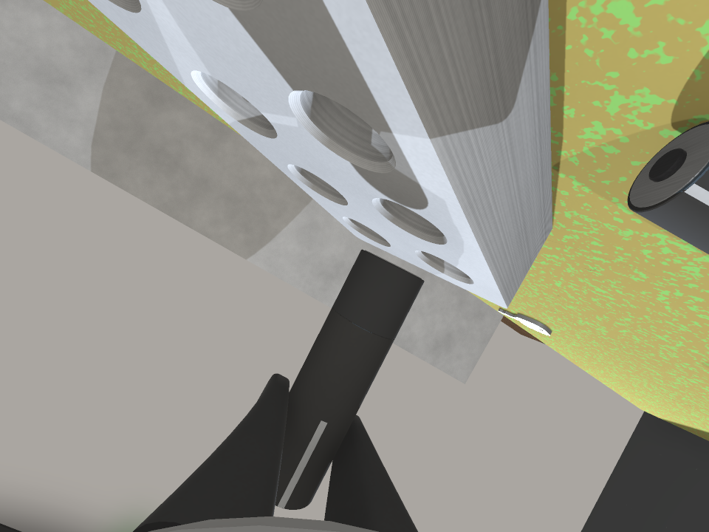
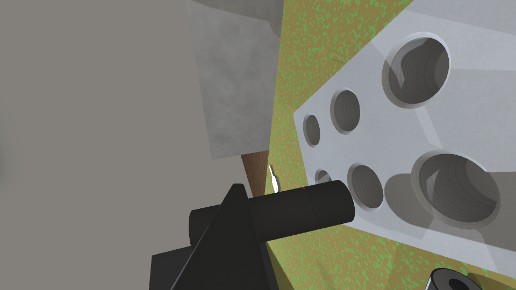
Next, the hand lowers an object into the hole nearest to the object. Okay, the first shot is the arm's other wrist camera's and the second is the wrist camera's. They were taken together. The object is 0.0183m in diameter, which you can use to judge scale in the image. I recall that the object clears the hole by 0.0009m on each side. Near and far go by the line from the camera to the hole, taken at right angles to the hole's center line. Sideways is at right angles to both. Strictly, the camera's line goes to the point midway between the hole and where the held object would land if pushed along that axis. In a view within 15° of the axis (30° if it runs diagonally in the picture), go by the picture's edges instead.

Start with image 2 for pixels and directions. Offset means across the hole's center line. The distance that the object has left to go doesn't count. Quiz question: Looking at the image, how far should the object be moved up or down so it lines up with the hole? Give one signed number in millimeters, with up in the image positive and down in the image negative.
+3.6 mm
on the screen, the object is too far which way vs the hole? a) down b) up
a
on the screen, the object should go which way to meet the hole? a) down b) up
b
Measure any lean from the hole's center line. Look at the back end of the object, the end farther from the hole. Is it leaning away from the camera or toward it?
Away
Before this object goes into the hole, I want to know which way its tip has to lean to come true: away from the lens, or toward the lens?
Away from the lens
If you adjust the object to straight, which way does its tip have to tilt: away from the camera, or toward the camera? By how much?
Away from the camera, 6.8 degrees
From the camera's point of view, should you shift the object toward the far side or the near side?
The far side
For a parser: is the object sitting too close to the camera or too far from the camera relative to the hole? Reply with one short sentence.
It is too close to the camera.
